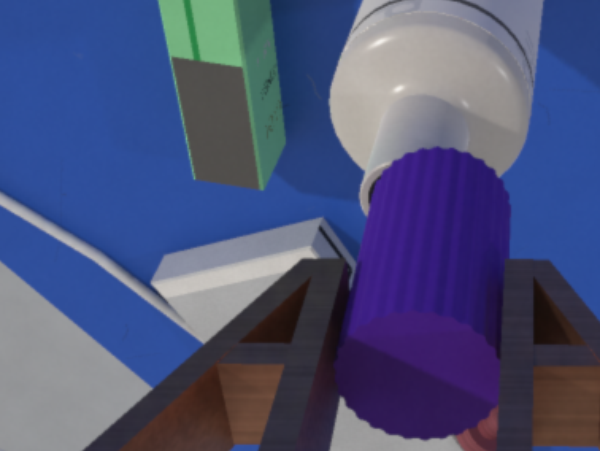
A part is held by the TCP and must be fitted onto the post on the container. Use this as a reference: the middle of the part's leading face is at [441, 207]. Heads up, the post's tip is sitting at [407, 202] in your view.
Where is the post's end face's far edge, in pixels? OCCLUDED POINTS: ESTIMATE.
[399, 239]
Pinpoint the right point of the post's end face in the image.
[455, 213]
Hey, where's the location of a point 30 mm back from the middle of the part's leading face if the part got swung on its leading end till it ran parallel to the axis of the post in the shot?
[406, 381]
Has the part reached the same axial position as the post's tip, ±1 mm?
Yes
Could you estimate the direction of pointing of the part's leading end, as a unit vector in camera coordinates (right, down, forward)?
[0.01, -0.59, 0.81]
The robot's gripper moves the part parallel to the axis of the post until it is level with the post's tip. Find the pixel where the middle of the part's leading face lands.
[442, 203]
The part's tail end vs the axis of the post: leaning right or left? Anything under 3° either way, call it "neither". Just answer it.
neither
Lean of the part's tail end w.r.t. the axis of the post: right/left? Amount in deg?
Right, 2°
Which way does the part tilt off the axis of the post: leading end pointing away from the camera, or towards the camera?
Away
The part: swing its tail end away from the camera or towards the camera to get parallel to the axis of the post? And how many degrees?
Away, 4°
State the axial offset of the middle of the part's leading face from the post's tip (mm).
0.8 mm
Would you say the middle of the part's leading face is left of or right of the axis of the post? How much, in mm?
Right, 4.2 mm
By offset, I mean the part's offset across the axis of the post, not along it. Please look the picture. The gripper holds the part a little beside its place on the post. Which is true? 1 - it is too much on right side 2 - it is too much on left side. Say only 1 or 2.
1
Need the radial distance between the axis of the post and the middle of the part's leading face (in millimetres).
4.3 mm
